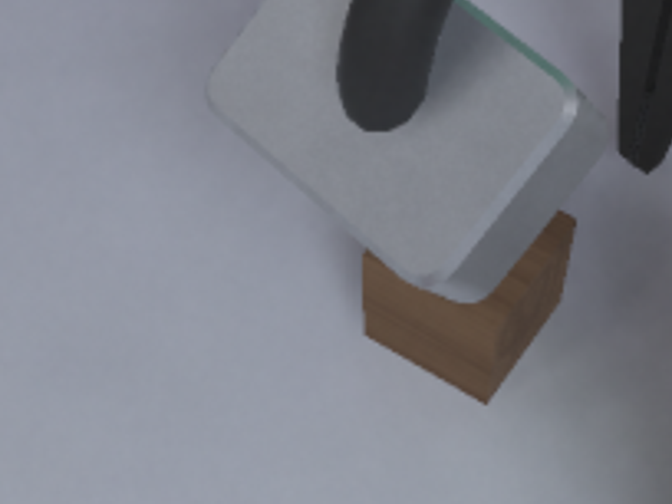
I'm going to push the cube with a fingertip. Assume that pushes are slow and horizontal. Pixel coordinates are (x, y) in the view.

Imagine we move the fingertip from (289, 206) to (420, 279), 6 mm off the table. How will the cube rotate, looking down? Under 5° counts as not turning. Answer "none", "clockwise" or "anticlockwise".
none
